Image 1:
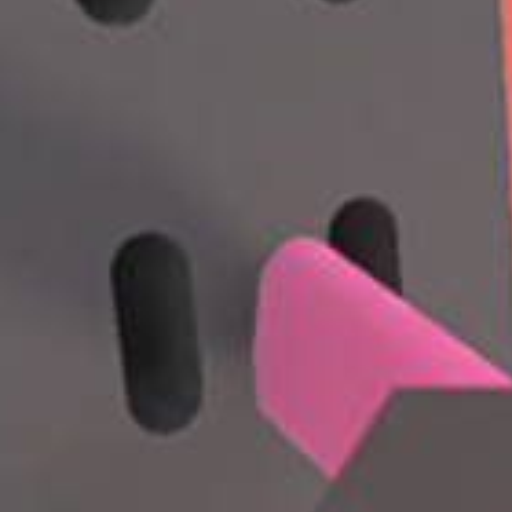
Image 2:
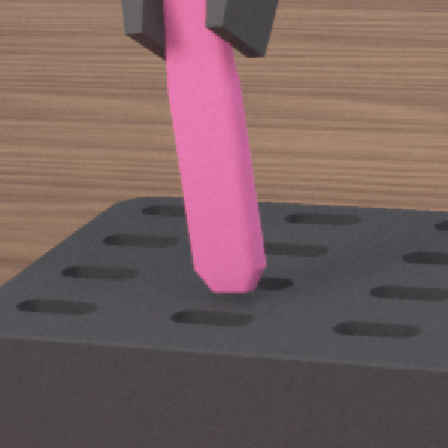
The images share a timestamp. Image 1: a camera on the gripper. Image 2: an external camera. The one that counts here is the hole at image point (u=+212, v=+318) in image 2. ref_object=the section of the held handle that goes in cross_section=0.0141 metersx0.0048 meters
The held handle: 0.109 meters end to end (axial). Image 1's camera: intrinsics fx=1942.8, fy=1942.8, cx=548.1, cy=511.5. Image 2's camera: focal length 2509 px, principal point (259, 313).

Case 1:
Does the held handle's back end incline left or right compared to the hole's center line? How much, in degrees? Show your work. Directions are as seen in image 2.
Leading end at (233, 289)
50 mm back along its center line: (191, 2)
If it were straight, that would be at (208, 7)
The difference has a component of 15.6 px left
At about 5.98 px/mm, that's 15.6 / 5.98 = 2.6 mm
Its back end leans asin(2.6 / 50) = 3° that way, so its leading end points right
So: 3° left
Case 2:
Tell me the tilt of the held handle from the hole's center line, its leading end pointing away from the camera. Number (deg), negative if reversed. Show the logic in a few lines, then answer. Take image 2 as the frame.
If it were straight, the held handle would be seen about 70° from end-on
It's seen about 77° from end-on
Its back end leans 77 - 70 = 7° farther from the camera, so its leading end points closer to the camera
So: -7
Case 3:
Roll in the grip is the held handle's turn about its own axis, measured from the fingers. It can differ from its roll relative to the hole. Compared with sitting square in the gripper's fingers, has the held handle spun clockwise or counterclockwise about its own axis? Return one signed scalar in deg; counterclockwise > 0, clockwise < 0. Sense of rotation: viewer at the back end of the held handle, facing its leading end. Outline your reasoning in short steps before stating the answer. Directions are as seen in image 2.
Across its leading end, its midline runs from (213, 289) to (253, 289)
Square in the fingers, that would run from (211, 290) to (255, 288)
So it's rolled about 10° clockwise
So: -10
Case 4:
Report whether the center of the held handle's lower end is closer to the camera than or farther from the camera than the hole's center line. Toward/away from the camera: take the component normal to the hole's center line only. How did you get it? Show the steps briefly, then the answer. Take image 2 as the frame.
Image 2: leading end at (233, 289), hole at (212, 318)
Image 1: leading end at (275, 314), hole at (367, 294)
Let g be the gap along the axis, d the offset away from image 2's camera, and s the offset to the right in image 2
s ≈ 4.0 mm
In image 2 it looks 4.6 mm out along the axis: 0.94 g + 0.35 d = 4.6
In image 1 it looks 3.8 mm across the axis (down is positive): 0.8 d - 0.61 s = 3.8
Solving: g = 2.0 mm, d = 7.8 mm
So: farther
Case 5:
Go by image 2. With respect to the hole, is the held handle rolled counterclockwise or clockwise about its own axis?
clockwise
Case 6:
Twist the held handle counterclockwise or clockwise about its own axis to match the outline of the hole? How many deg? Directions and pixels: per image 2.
10° counterclockwise
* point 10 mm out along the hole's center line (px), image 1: (430, 317)
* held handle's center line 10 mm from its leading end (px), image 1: (324, 356)
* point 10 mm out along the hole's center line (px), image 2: (207, 262)
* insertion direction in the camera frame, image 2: [0.08, 0.93, 0.35]
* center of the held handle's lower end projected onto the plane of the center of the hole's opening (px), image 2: (234, 300)
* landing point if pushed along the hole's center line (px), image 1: (264, 310)
